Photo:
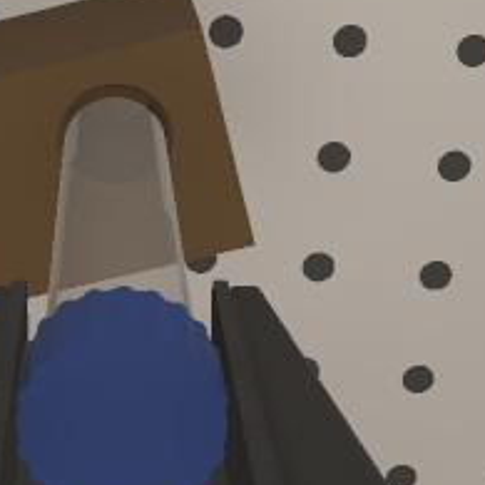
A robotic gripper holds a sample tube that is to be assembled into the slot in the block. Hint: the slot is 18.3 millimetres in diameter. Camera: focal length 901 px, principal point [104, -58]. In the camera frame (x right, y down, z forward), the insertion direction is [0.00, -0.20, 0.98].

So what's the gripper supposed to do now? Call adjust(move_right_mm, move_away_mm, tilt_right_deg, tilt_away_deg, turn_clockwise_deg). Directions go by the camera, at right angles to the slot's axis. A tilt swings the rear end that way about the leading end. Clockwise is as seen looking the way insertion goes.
adjust(0.1, -0.1, 0, 0, 0)
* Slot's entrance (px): [115, 138]
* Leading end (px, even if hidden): [114, 142]
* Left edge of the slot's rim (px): [63, 140]
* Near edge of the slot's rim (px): [114, 89]
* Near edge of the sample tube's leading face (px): [113, 99]
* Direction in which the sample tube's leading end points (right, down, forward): [0.00, -0.20, 0.98]
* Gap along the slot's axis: 1 mm
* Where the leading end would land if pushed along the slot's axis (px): [114, 139]
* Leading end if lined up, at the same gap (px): [115, 141]
